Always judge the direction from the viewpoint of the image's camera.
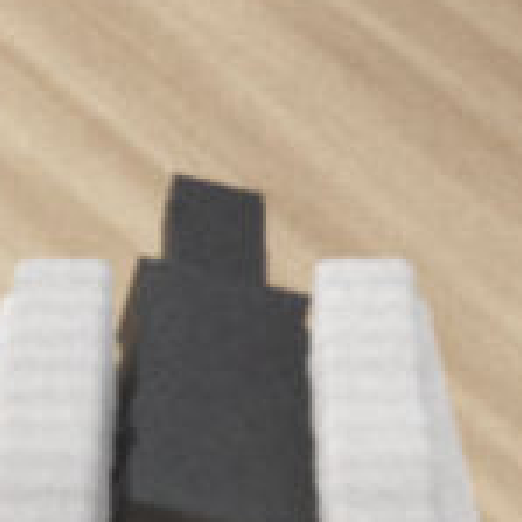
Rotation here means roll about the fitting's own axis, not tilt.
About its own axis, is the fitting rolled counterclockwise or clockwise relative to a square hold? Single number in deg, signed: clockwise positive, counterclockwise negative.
15
